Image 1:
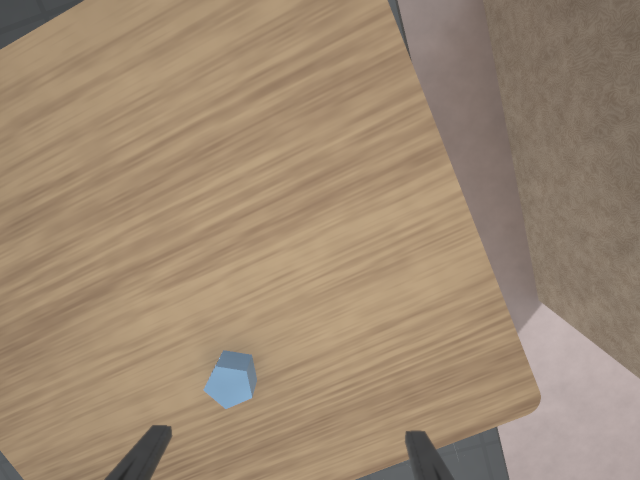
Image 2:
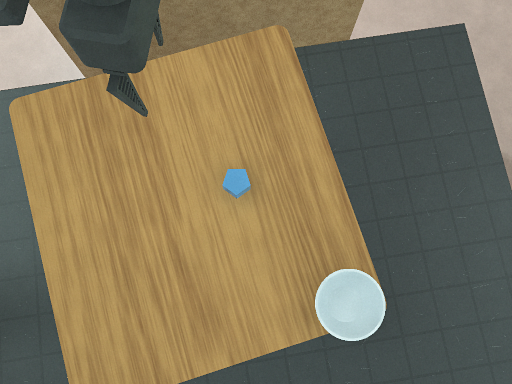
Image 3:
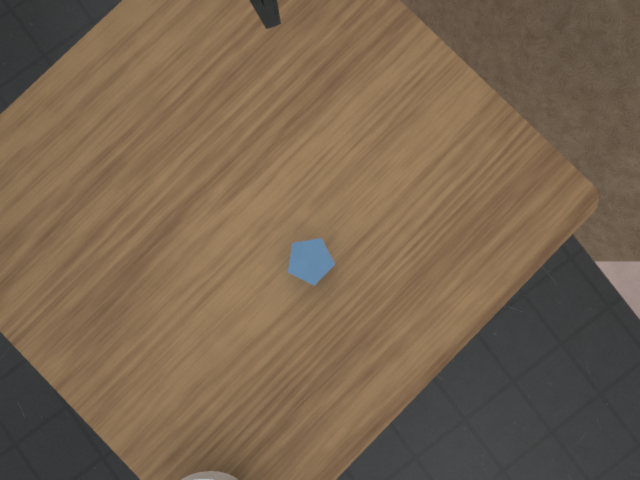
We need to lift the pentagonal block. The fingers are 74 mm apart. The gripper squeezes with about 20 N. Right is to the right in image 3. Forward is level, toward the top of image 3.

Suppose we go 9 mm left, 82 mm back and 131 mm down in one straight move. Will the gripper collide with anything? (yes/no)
no
